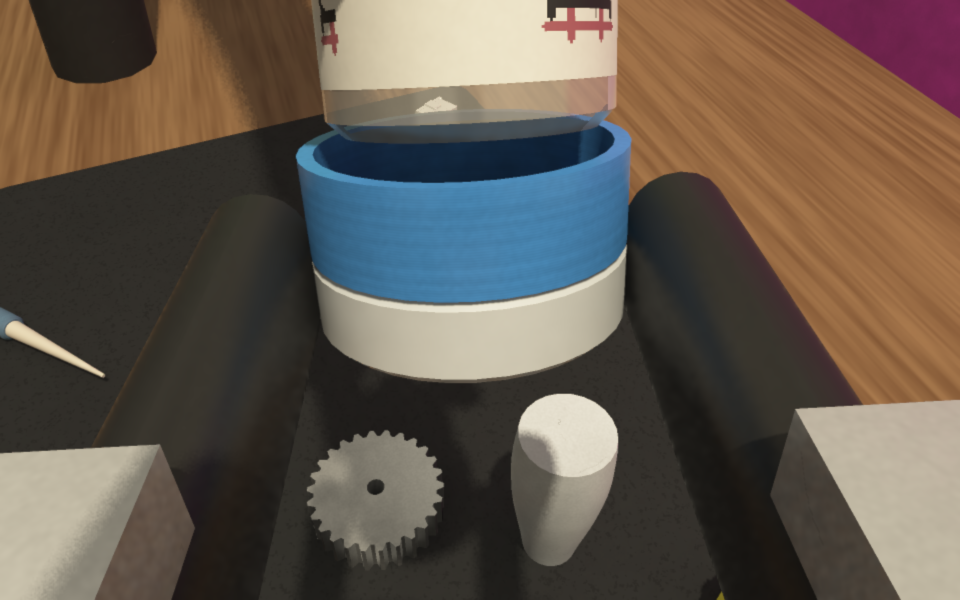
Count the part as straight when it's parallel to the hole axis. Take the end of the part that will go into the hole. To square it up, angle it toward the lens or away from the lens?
Away from the lens
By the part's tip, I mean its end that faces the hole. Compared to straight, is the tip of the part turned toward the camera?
Yes
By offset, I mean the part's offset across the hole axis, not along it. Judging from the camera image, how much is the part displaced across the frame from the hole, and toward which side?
1.0 mm toward the right
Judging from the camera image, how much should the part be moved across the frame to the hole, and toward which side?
1.0 mm toward the left
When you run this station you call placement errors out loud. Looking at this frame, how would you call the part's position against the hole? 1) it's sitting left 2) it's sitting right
2
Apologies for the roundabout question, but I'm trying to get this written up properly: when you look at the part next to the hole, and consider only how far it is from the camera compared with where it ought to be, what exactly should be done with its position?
Move it farther from the camera
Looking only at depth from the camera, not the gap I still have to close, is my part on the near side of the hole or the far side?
It's on the near side.
